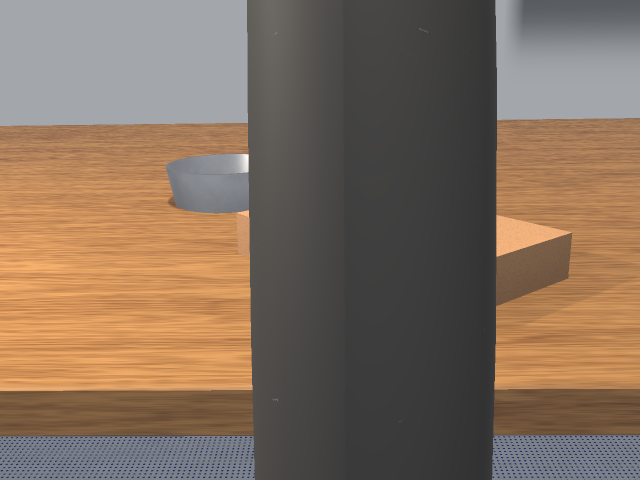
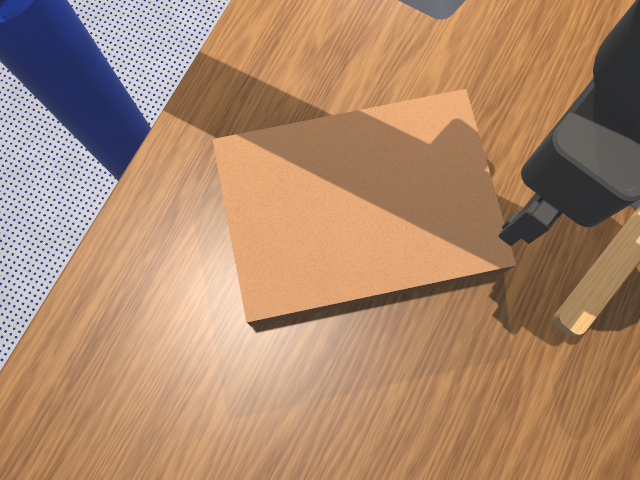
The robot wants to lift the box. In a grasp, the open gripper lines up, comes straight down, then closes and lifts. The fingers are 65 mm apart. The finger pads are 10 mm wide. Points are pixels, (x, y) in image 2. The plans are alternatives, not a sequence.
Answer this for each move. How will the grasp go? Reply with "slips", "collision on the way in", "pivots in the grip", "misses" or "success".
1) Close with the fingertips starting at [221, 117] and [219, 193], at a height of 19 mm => collision on the way in
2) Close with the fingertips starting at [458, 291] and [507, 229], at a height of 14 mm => slips
